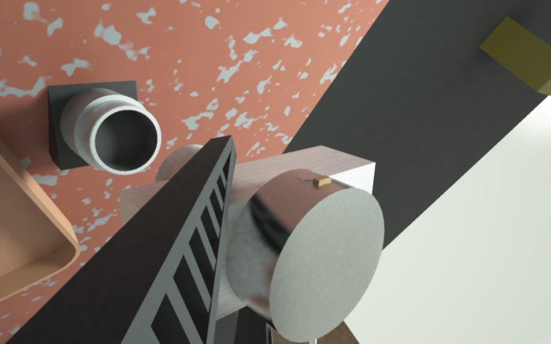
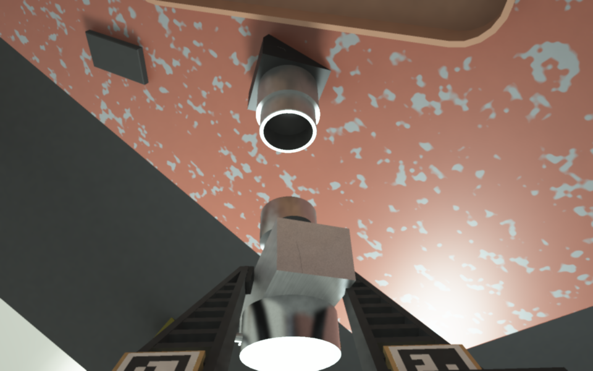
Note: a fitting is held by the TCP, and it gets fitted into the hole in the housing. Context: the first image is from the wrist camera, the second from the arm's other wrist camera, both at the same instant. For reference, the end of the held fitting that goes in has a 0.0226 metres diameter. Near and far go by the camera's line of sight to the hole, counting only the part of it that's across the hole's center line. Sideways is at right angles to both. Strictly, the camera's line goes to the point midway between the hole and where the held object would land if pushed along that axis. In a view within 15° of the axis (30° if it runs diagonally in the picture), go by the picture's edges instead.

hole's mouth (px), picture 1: (127, 141)
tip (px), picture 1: (189, 180)
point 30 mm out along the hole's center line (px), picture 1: (161, 161)
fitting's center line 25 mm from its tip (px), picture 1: (237, 209)
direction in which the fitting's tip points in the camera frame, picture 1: [-0.64, -0.28, 0.72]
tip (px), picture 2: (288, 213)
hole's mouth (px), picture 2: (288, 132)
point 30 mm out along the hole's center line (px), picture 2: (288, 178)
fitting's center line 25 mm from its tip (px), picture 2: (289, 266)
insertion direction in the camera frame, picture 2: [-0.02, -0.75, 0.66]
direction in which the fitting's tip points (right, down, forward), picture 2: [-0.02, -0.75, 0.66]
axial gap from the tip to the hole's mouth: 49.8 mm
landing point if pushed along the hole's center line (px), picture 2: (287, 131)
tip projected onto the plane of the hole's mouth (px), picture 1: (126, 142)
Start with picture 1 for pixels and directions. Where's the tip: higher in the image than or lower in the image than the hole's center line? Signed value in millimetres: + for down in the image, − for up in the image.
+0.8
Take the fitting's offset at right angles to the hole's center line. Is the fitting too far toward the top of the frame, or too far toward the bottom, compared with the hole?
Too far toward the bottom
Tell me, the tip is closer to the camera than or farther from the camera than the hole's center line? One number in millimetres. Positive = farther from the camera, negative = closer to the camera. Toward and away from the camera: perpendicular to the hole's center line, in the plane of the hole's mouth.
-0.2
